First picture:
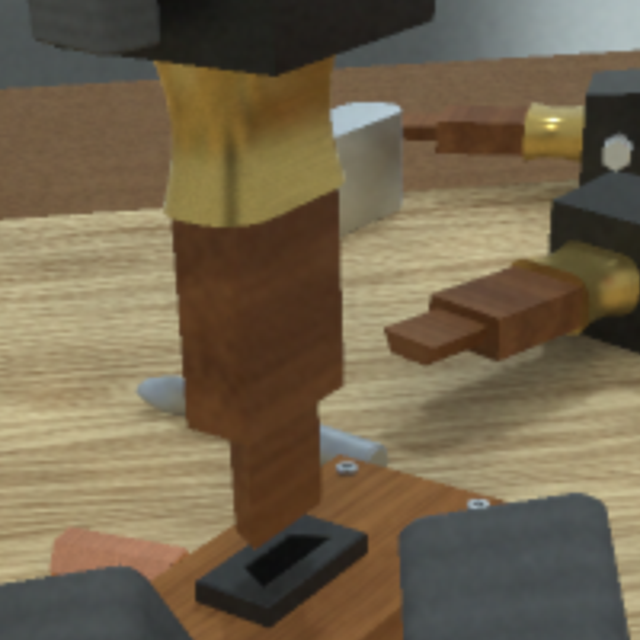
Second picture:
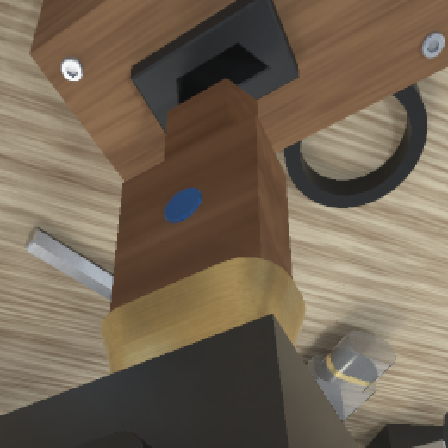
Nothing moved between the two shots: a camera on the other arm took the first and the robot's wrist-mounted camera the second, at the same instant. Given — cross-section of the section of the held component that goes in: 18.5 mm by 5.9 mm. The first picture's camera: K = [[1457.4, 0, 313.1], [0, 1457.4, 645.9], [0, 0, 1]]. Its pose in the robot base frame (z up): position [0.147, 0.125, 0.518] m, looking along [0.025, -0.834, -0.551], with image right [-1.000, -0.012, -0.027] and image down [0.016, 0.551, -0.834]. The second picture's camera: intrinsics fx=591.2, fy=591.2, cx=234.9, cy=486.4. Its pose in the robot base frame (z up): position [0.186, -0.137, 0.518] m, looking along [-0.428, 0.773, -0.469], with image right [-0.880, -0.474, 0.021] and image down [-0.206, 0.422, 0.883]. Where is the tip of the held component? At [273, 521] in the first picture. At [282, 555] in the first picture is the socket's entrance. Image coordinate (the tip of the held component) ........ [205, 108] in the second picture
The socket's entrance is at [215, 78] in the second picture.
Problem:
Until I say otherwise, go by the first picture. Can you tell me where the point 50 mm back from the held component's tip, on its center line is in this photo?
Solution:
[257, 209]

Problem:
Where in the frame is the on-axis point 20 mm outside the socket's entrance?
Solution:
[277, 443]

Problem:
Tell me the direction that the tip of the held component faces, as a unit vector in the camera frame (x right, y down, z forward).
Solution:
[0.03, 0.83, 0.56]

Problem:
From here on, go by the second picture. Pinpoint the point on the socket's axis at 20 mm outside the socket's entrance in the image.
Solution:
[215, 144]

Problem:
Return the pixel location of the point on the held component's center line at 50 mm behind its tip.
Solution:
[201, 313]

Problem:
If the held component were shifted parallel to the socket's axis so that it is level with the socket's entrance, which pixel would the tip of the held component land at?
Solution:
[205, 86]

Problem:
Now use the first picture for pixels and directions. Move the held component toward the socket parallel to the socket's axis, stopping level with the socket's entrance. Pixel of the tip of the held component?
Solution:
[275, 561]

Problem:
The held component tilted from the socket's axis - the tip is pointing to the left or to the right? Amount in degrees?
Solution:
0 degrees

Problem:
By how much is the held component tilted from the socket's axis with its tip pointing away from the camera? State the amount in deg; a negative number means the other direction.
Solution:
0

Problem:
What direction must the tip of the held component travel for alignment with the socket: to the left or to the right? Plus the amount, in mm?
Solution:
right, 1 mm

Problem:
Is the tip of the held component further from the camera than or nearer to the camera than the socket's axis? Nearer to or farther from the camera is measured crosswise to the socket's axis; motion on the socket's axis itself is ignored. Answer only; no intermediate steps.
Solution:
nearer

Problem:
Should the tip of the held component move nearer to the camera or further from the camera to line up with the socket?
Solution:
further

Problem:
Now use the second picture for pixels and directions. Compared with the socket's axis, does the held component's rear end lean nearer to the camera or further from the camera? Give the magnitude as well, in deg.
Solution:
0 degrees
